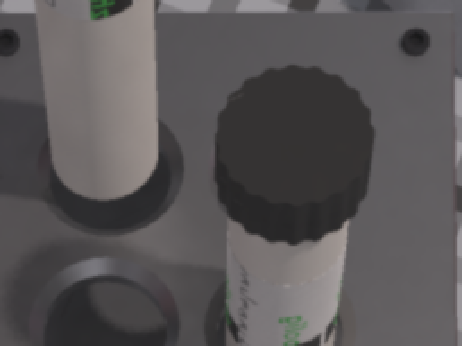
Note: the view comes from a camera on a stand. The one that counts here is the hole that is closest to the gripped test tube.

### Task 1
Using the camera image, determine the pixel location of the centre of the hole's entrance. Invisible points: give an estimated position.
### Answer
(110, 169)
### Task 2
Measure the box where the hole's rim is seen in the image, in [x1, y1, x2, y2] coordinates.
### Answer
[49, 115, 171, 224]
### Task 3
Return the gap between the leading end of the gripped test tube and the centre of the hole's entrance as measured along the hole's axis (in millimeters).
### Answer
1.7
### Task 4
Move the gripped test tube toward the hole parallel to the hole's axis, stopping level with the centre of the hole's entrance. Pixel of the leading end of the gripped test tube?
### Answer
(105, 161)
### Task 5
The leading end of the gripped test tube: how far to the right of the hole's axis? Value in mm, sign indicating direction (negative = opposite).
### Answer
-0.6
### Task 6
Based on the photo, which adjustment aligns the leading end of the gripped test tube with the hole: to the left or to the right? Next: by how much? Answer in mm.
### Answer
0.6 mm right
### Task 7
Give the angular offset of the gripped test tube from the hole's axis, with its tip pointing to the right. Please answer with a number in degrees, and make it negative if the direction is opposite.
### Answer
0.0
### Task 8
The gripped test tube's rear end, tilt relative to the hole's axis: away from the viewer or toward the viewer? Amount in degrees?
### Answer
0.0 deg
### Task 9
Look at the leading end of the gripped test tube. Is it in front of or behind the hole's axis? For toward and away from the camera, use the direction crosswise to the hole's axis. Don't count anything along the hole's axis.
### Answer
Behind
